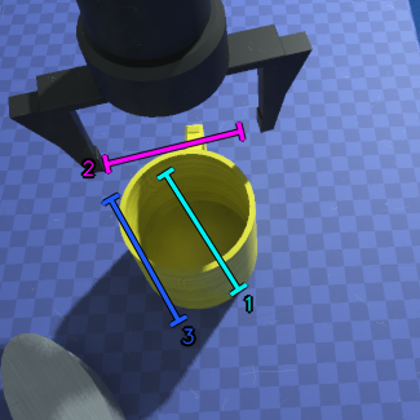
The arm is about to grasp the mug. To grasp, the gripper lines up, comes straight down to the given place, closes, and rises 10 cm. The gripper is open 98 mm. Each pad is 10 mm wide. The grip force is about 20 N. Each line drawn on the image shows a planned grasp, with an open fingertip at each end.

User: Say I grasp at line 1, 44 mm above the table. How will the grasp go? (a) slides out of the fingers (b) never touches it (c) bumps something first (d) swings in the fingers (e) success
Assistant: e
